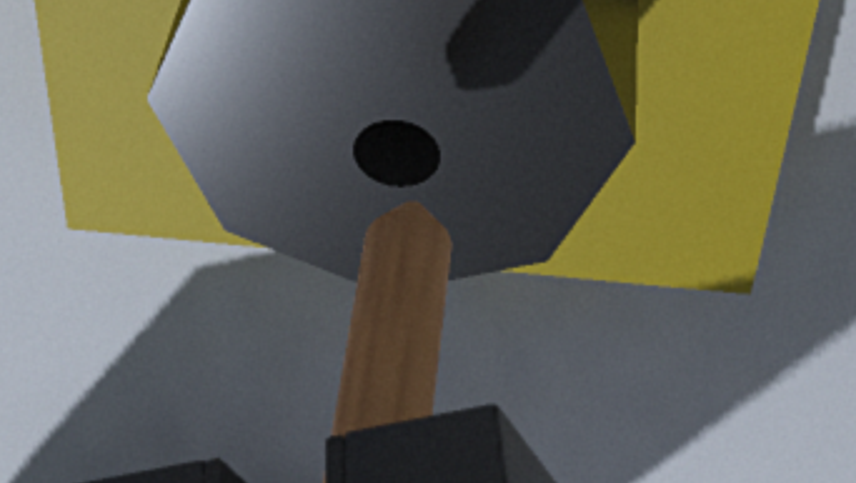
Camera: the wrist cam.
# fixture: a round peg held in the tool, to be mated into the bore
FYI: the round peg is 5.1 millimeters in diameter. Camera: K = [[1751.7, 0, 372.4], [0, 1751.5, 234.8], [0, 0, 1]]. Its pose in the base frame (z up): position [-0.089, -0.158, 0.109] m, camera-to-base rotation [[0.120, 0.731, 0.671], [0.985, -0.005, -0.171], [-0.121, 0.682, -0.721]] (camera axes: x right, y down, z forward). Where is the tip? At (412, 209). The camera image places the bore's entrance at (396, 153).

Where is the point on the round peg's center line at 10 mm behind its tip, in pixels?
(396, 326)
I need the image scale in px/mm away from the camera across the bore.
12.0
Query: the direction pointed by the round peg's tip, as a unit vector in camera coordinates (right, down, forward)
[0.11, -0.66, 0.75]
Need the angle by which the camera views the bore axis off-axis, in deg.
41
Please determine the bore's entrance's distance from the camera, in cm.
11.0 cm
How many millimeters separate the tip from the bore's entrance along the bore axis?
7 mm
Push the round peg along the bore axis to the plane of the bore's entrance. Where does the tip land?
(424, 137)
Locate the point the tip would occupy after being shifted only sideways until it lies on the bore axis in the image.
(384, 226)
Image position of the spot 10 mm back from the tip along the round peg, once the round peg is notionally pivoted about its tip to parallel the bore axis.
(393, 331)
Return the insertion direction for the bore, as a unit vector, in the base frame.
[0.00, 0.00, -1.00]
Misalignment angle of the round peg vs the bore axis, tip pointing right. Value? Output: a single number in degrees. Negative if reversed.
0
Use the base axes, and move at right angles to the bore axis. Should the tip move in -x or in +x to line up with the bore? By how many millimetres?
1 mm +x
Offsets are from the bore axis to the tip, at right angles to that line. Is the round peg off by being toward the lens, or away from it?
Toward the lens, 2 mm.
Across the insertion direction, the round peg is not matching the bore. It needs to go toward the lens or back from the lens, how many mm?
Back from the lens, 2 mm.
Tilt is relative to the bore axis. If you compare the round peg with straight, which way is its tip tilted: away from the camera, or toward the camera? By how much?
Away from the camera, 2 degrees
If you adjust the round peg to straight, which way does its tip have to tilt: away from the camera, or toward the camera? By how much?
Toward the camera, 2 degrees
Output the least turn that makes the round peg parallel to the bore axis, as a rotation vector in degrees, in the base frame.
[1, 2, 0]
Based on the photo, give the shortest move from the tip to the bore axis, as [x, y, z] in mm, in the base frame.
[1.3, -1.9, 0.0]
